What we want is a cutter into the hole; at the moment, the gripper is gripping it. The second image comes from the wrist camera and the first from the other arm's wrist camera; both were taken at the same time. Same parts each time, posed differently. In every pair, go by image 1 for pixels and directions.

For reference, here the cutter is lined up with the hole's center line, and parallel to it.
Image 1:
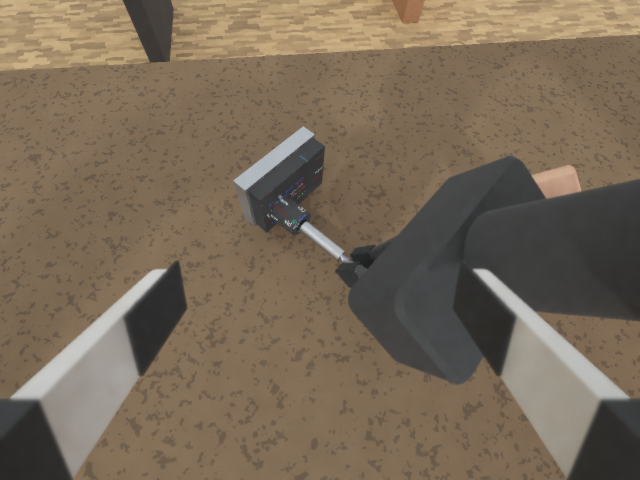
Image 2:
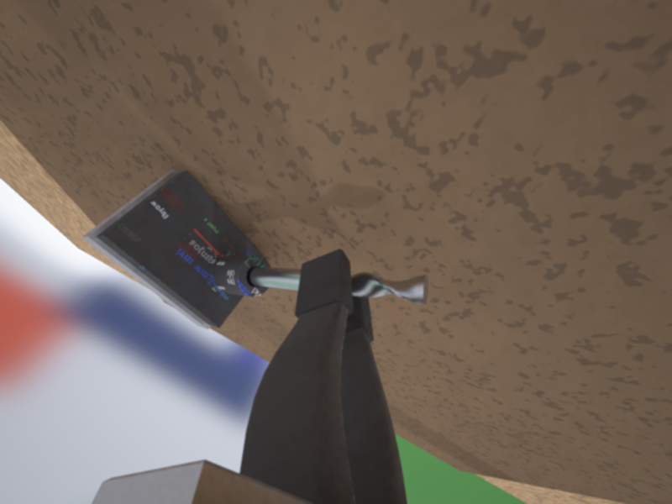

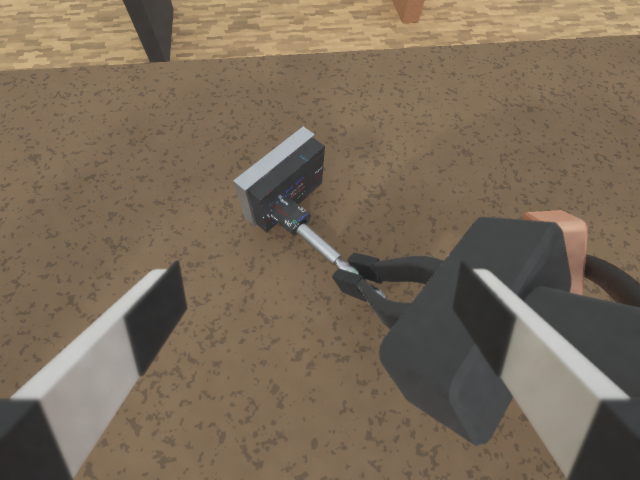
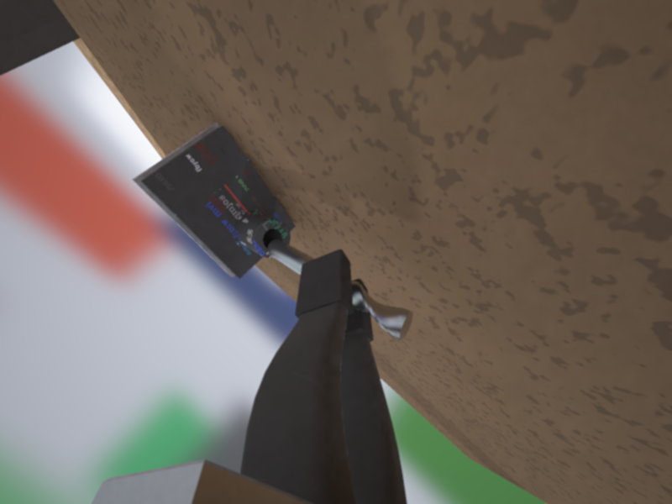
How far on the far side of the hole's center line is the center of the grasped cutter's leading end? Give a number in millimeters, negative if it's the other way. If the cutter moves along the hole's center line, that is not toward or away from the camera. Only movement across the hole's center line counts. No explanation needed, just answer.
-3.6
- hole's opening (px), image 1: [302, 224]

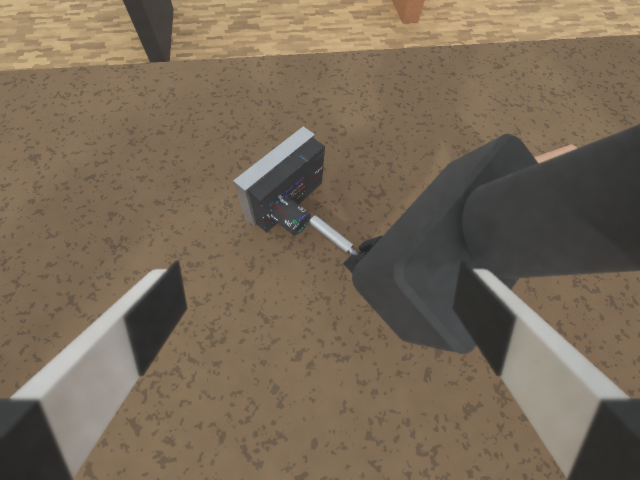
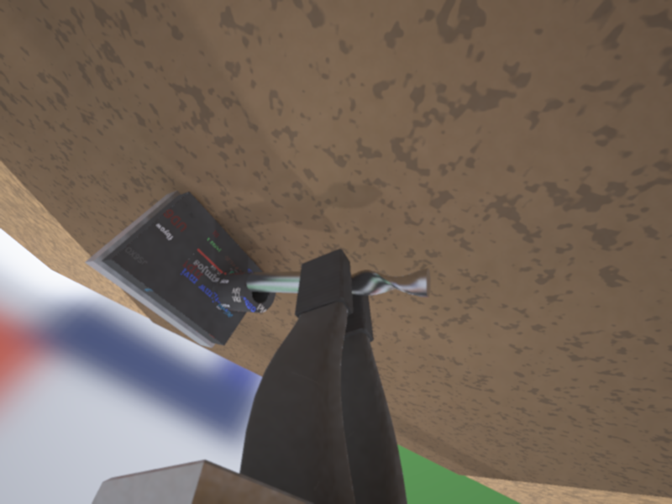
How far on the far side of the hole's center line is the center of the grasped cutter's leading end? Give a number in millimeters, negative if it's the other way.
+3.6
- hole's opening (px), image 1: [302, 224]

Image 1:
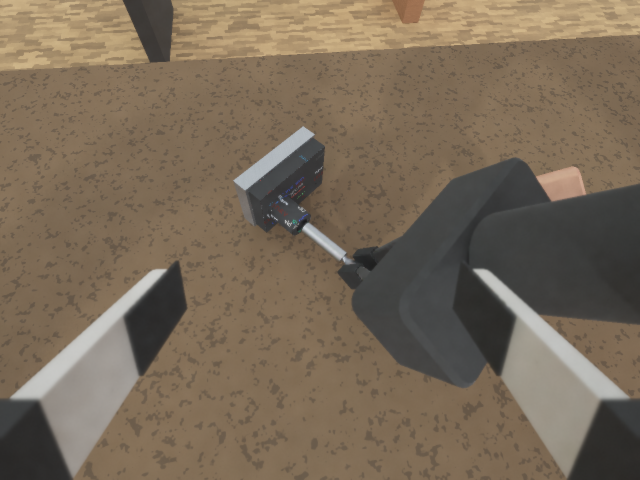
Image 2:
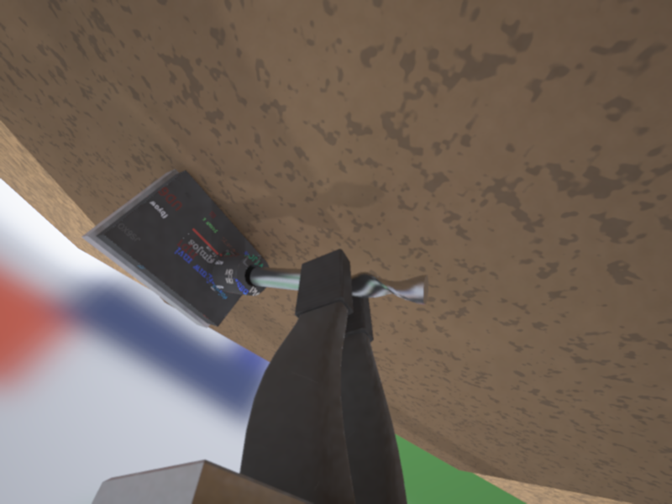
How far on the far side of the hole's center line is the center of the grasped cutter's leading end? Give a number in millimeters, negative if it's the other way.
-0.5
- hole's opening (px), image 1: [302, 224]

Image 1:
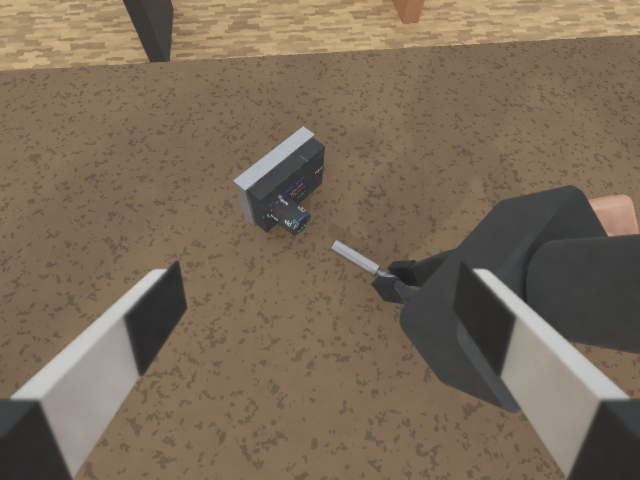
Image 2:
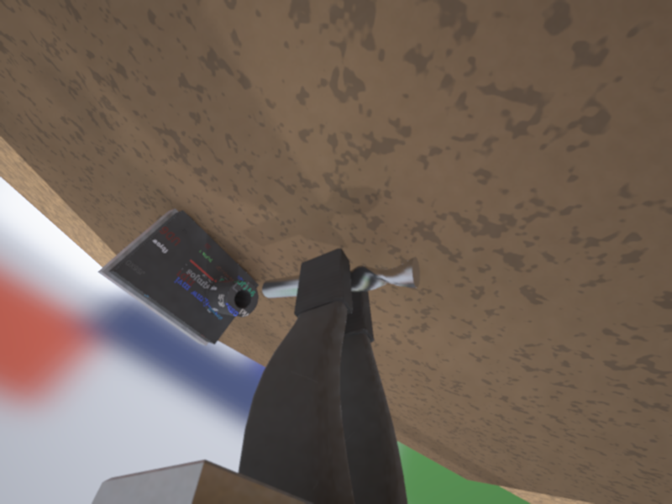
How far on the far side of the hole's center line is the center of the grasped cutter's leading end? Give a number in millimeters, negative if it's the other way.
+6.3
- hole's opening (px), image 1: [302, 224]

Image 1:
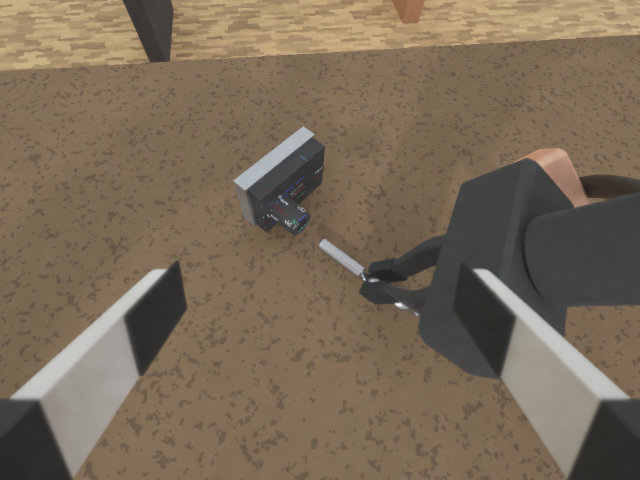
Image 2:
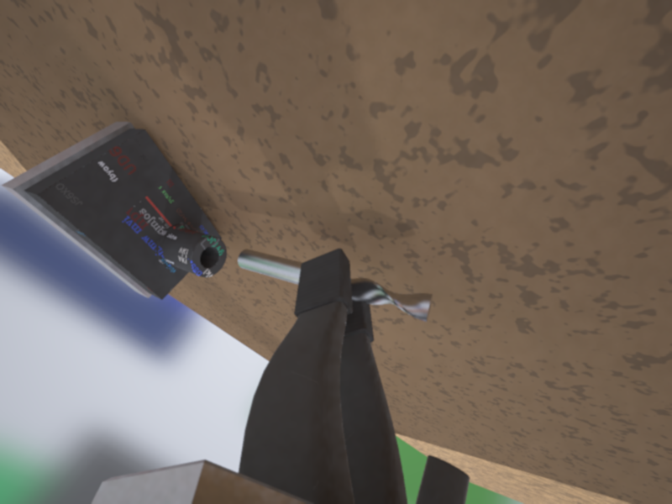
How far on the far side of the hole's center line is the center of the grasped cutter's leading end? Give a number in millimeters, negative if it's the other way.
+5.2
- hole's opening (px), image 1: [302, 224]
